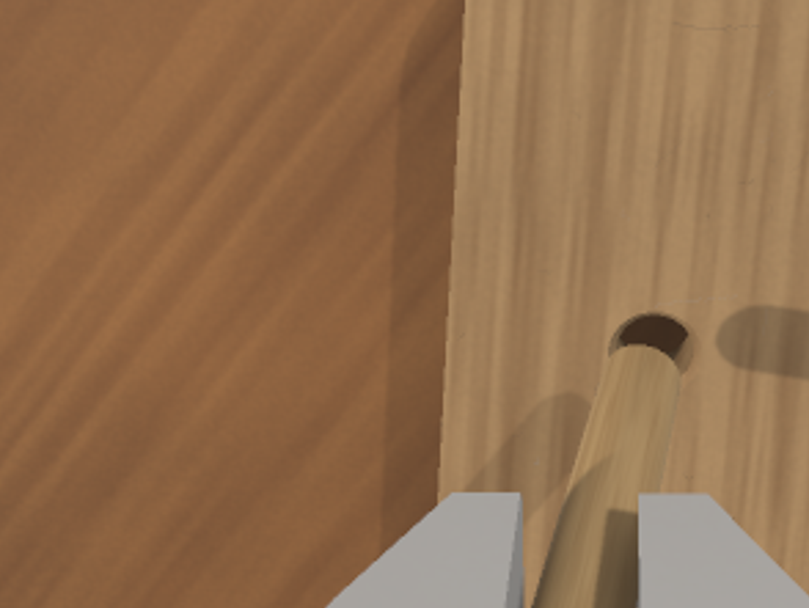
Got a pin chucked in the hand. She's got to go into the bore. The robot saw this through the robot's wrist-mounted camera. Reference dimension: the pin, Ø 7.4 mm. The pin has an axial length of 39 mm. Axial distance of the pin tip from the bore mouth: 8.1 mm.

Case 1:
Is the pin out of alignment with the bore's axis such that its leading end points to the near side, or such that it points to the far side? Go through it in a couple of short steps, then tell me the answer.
Leading end at [643, 371]
20 mm back along its center line: [603, 530]
If it were straight, that would be at [646, 515]
The difference has a component of 17.1 px to the far side
At about 11.09 px/mm, that's 17.1 / 11.09 = 1.5 mm
Its back end leans asin(1.5 / 20) = 4° that way, so its leading end points to the near side
Answer: near side

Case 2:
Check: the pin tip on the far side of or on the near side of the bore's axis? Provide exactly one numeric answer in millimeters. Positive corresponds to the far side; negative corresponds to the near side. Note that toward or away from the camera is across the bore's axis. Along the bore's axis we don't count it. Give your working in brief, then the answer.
Leading end at [643, 371], bore at [654, 354]
Gap along the axis ≈ 8.1 mm
Pushed straight in, it lands at [642, 327]
Its miss has a component of 28.1 px to the near side
Scale that way ≈ 8.94 px/mm
Offset = 28.1 / 8.94 = 3.1 mm
Answer: -3.1

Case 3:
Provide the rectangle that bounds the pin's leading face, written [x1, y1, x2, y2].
[615, 347, 671, 395]

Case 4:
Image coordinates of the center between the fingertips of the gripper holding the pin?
[580, 565]
